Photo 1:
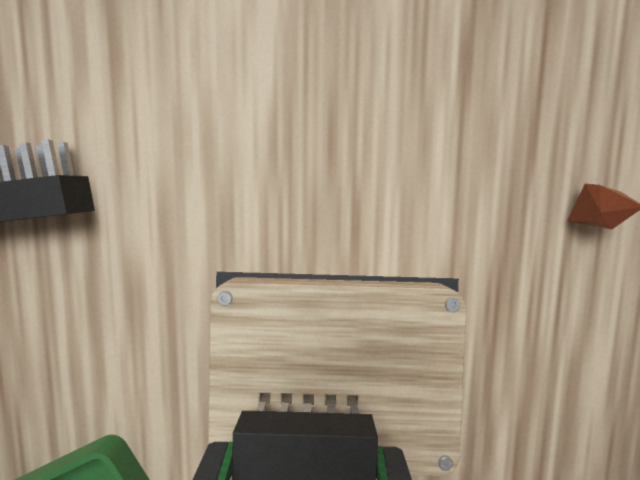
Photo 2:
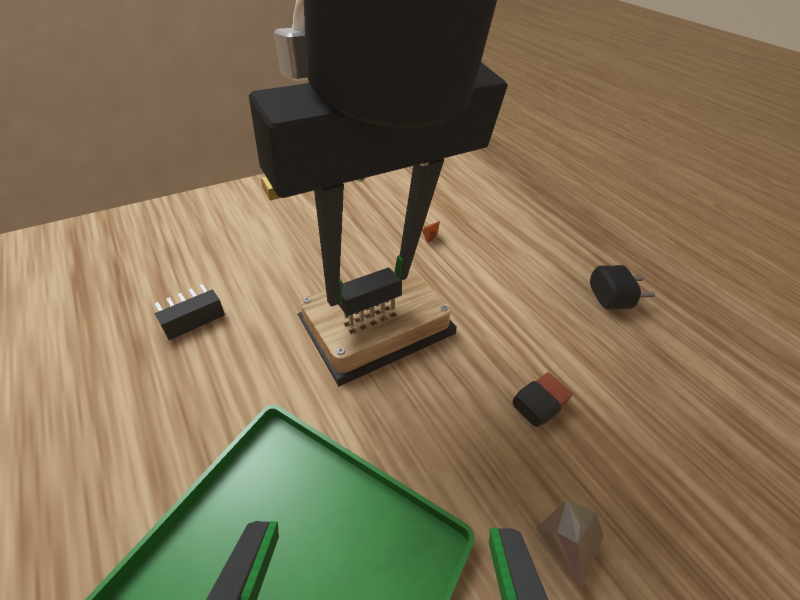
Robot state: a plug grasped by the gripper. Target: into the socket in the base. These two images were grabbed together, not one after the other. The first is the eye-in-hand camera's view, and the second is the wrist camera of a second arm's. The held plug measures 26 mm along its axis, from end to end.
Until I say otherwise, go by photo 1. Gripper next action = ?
It's lined up and straight, so push it straight in.
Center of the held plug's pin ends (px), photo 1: (307, 418)
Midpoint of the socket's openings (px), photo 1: (308, 410)
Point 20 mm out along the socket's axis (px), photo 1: (306, 441)
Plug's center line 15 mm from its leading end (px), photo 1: (306, 442)
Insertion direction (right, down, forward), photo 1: [0.00, -0.04, 1.00]
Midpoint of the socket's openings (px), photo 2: (370, 319)
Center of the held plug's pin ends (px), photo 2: (369, 312)
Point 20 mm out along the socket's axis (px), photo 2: (369, 297)
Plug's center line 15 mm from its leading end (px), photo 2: (369, 296)
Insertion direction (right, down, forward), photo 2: [-0.01, 0.75, 0.66]
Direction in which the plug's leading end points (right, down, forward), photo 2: [-0.01, 0.75, 0.66]
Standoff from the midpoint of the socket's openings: 6 mm
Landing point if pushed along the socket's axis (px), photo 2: (370, 318)
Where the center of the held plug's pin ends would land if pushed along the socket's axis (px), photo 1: (308, 409)
